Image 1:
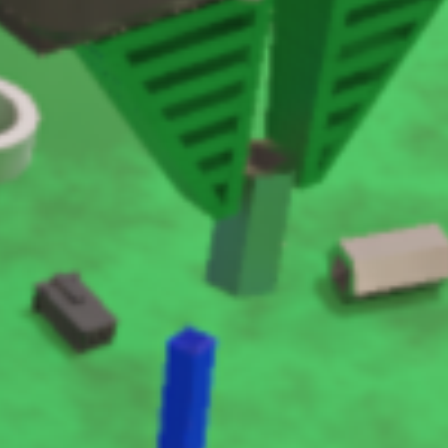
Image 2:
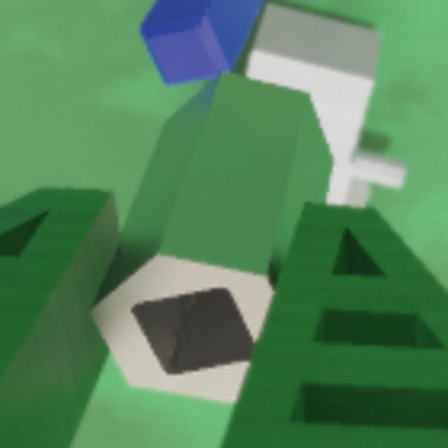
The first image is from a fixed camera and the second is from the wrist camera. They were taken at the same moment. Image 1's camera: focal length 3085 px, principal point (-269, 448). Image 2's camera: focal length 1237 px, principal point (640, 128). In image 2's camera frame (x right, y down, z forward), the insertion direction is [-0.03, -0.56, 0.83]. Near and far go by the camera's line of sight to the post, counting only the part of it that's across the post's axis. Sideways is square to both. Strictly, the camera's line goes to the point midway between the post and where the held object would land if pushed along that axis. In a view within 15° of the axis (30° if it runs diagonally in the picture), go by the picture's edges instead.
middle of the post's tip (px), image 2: (182, 55)
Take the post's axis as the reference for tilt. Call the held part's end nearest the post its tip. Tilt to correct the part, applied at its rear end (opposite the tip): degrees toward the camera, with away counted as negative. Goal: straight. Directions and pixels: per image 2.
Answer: -3°
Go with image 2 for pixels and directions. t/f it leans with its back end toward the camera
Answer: true
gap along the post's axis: 9.9 mm
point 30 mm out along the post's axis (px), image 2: (62, 280)
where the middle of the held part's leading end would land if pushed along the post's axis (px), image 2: (277, 75)
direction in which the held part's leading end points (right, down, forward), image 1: [-0.04, 0.82, 0.58]
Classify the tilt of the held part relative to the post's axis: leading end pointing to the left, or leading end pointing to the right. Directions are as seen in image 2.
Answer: left
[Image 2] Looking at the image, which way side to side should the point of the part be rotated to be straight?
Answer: Right
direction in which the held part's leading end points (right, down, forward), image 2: [-0.10, -0.55, 0.83]
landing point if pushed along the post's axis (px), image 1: (235, 325)
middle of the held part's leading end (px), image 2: (252, 138)
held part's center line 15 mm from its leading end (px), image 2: (219, 252)
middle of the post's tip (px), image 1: (192, 336)
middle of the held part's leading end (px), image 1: (241, 278)
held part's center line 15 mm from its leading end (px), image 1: (253, 202)
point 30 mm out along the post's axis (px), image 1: (208, 189)
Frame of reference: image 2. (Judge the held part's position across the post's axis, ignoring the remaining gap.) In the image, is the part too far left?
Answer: No
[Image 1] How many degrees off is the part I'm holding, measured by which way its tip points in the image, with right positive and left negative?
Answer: -2°
